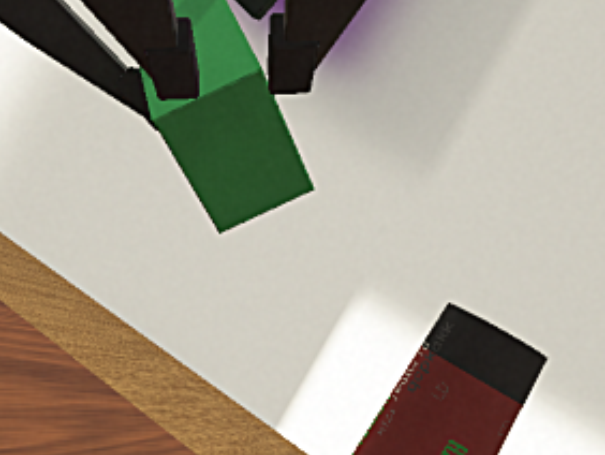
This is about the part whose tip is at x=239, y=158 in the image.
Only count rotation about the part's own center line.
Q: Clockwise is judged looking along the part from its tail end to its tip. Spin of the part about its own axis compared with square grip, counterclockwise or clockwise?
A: Counterclockwise
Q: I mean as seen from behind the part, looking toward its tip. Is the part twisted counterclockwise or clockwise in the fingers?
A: Counterclockwise
